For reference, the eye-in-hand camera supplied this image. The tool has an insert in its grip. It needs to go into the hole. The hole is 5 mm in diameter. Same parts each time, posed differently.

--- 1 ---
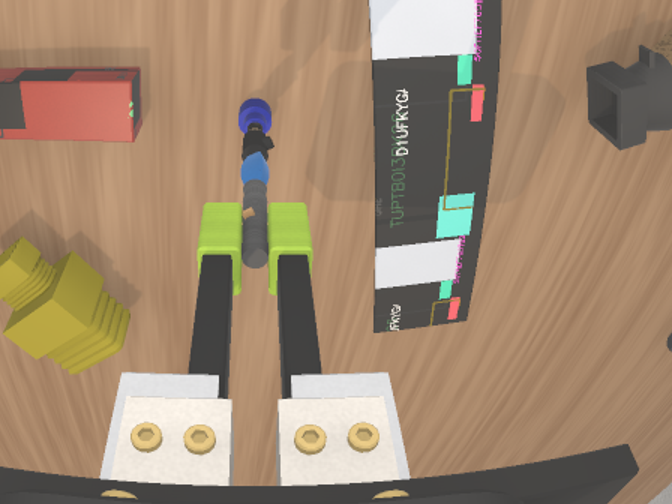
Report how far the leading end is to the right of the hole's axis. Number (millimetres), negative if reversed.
0.0
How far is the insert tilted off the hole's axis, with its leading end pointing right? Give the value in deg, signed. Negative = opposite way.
0
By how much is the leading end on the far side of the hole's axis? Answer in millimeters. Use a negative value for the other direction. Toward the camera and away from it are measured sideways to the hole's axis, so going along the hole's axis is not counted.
0.0
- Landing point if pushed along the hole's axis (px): (255, 129)

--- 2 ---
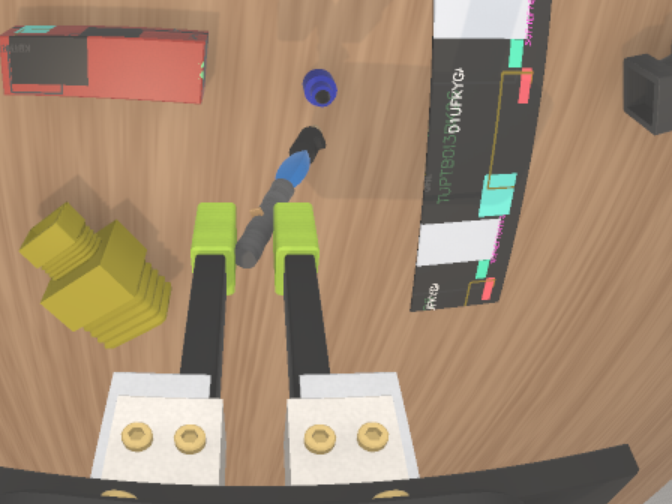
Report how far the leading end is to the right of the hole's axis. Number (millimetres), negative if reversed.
-5.5
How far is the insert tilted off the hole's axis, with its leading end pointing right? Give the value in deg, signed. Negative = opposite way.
+20
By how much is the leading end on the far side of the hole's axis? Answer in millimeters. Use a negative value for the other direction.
+5.0
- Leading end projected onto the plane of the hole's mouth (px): (311, 113)

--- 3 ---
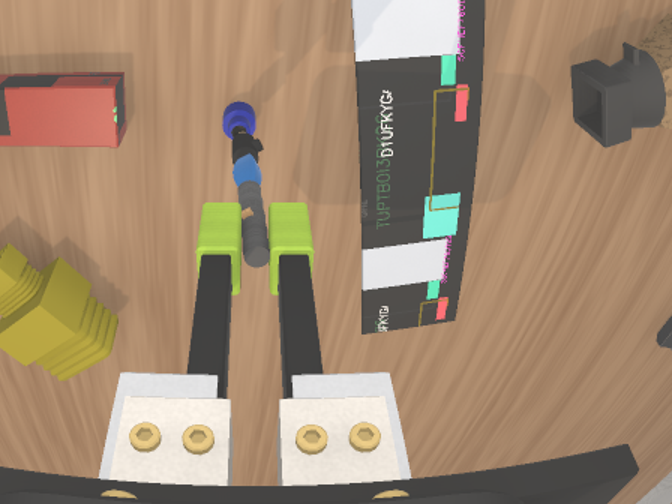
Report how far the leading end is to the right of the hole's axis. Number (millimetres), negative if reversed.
+1.2
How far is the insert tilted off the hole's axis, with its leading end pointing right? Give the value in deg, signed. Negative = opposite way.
-3
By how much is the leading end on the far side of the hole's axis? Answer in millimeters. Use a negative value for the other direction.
+0.3
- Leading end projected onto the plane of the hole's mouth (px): (242, 133)

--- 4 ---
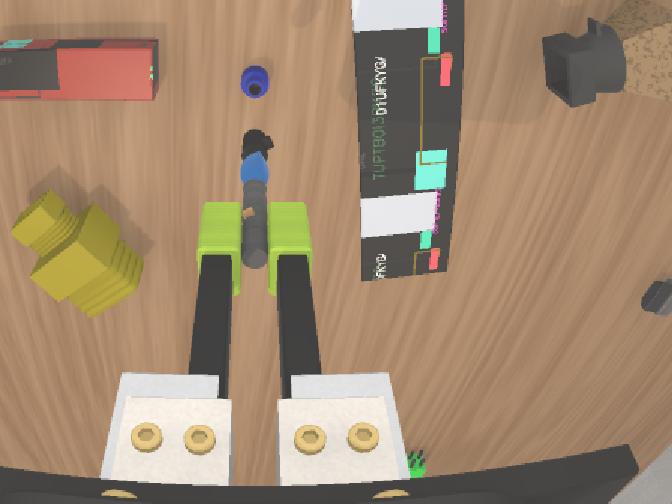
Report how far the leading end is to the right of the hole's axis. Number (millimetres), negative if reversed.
0.0
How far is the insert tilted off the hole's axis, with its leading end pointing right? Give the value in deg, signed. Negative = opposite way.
0
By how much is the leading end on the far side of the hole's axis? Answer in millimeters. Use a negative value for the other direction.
+0.2
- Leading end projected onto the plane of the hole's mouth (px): (255, 89)

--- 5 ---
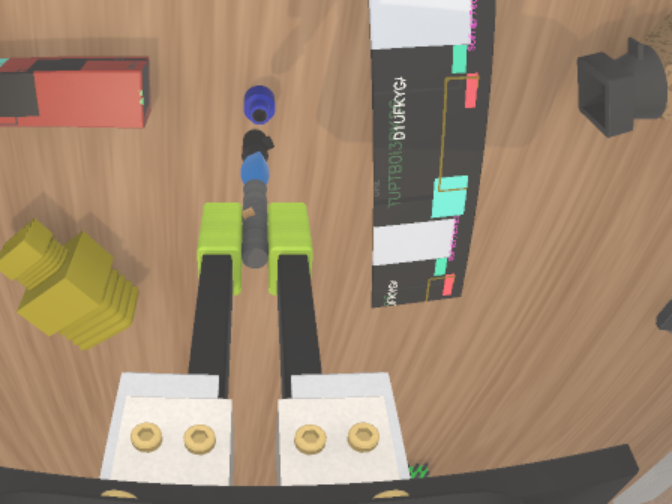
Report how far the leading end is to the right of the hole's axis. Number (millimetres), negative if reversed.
-1.7
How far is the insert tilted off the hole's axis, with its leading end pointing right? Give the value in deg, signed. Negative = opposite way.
0
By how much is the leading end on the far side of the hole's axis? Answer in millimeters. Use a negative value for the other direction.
-0.3
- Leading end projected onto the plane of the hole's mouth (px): (254, 115)

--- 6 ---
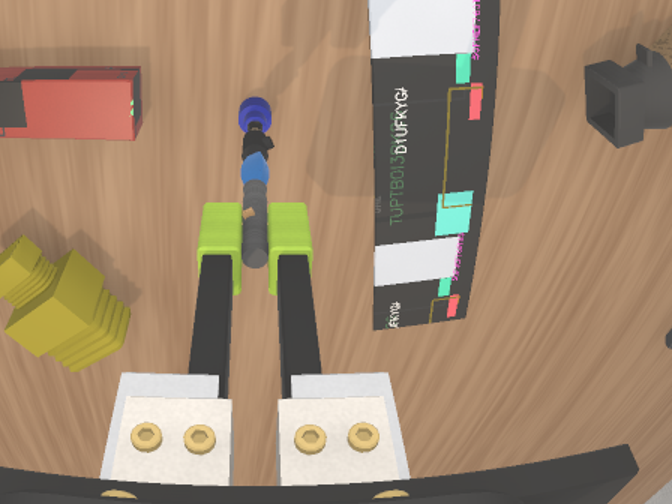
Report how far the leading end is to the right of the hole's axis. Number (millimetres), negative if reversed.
0.0
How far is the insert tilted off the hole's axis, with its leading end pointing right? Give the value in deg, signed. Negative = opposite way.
0
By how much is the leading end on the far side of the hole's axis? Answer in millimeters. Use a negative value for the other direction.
0.0
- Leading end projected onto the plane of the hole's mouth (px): (255, 127)

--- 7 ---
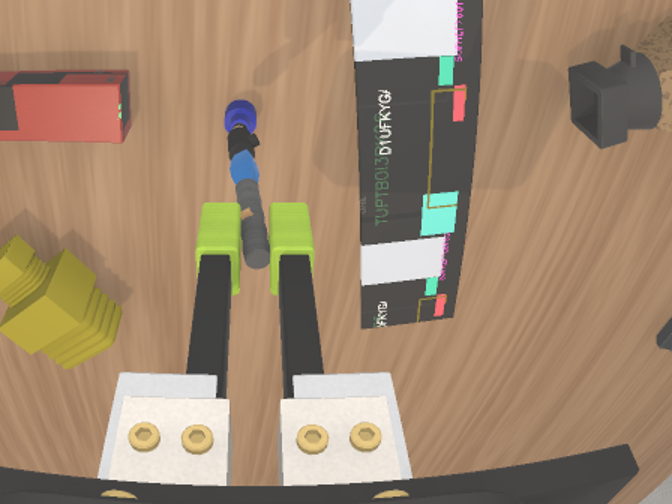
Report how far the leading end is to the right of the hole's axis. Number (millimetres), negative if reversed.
-0.5
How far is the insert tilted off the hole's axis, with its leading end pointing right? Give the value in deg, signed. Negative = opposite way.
-5
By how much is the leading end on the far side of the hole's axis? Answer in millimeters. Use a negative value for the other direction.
-3.4
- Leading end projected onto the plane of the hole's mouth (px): (239, 120)

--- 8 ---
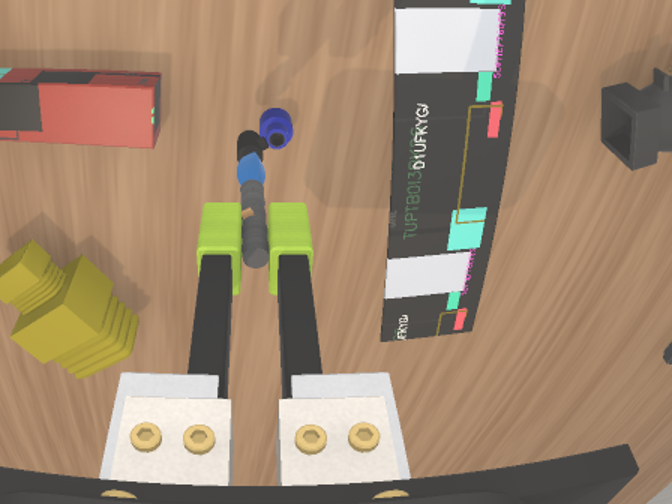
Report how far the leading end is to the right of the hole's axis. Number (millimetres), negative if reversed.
-9.4
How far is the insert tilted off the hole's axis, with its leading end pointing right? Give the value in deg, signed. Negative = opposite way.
-2
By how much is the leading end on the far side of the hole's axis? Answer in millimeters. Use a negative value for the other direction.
-2.7
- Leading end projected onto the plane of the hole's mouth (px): (248, 133)
